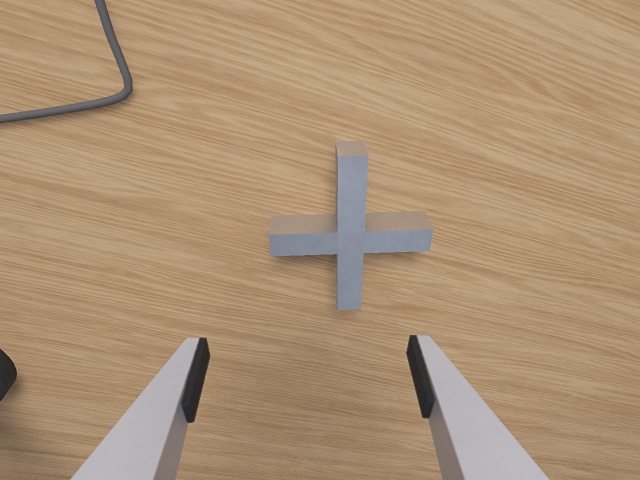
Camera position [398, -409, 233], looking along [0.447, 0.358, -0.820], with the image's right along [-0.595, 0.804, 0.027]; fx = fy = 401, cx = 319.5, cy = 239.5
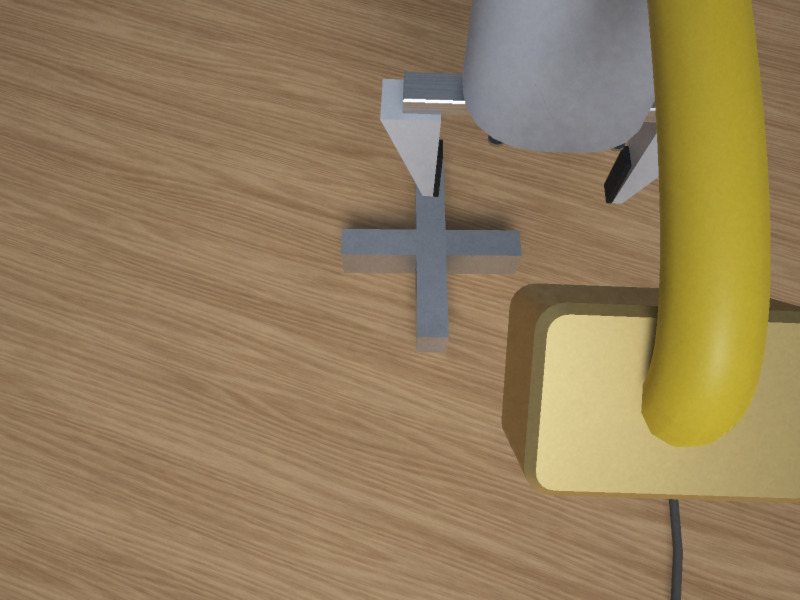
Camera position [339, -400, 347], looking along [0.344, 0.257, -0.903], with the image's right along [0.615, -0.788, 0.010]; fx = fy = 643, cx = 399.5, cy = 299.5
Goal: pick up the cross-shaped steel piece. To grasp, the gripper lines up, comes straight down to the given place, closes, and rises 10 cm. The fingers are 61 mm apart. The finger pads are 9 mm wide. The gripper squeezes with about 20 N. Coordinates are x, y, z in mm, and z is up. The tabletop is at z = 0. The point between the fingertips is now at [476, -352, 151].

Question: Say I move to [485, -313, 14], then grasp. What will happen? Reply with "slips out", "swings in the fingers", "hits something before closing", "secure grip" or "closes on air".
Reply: secure grip

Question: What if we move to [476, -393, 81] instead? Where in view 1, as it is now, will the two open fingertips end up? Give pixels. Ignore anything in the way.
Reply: [153, 174] and [302, 174]

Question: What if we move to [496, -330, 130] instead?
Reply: [246, 353] and [402, 351]

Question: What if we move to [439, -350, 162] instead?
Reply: [280, 300] and [528, 298]

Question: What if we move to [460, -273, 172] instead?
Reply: [445, 467] and [635, 463]
